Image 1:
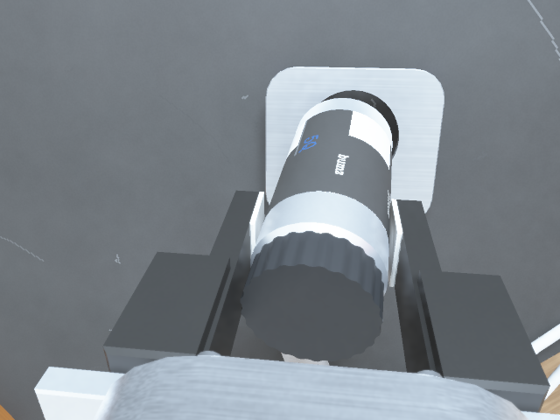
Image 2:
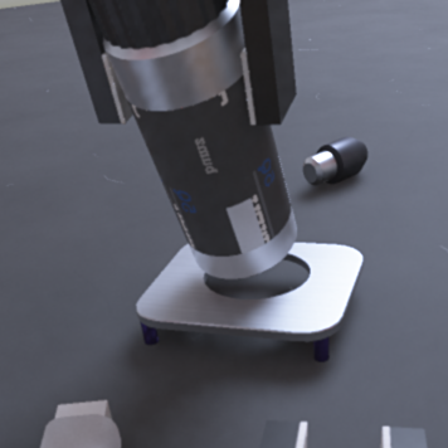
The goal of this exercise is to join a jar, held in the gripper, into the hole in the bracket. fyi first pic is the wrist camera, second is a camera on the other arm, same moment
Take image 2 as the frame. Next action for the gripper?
Swing the jar's tail end 11° right and 15° farther from the camera, pivoting on its leading end. Move the jar 2.9 mm right and 2.1 mm closer to the camera. Then slide it straight in.
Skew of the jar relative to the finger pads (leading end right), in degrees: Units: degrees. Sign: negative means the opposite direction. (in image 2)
5
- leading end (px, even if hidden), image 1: (343, 140)
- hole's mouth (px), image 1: (351, 138)
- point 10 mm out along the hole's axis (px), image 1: (352, 143)
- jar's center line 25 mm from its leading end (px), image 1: (336, 175)
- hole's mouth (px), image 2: (257, 273)
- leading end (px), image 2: (246, 245)
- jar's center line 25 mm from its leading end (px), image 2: (225, 184)
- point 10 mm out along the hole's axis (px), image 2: (255, 246)
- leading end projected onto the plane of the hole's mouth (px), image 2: (248, 271)
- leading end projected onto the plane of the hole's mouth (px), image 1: (342, 135)
